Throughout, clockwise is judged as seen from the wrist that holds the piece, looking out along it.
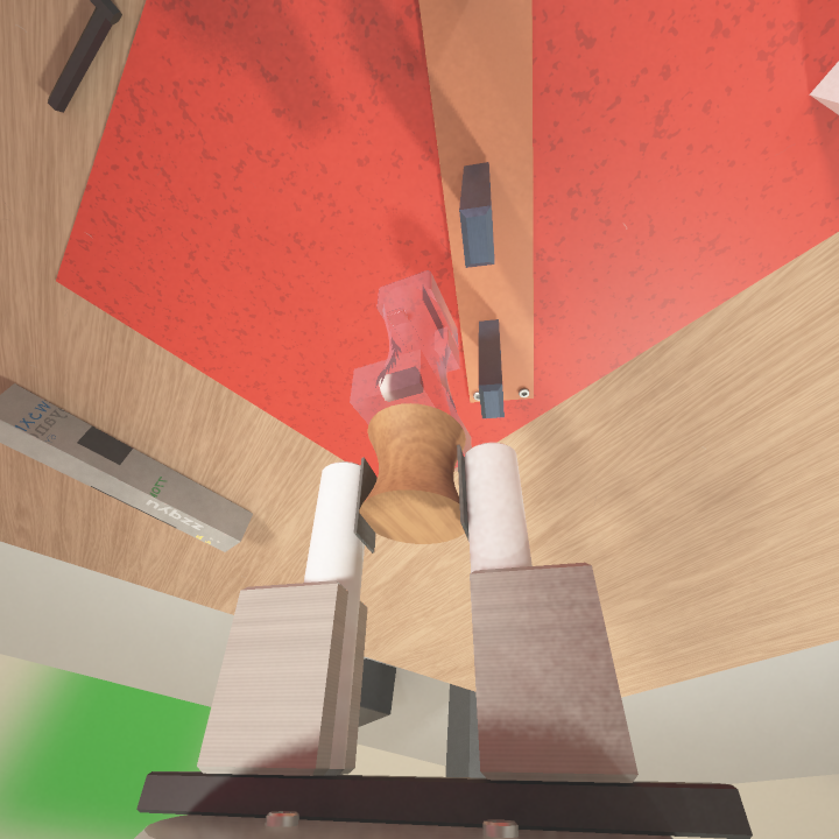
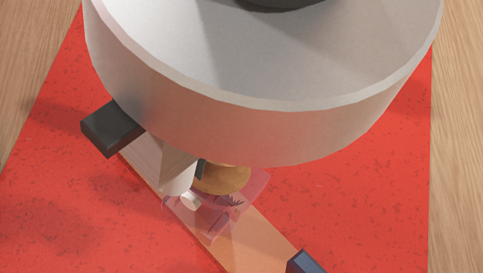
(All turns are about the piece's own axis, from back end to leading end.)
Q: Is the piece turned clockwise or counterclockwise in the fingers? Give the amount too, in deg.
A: 9 degrees counterclockwise
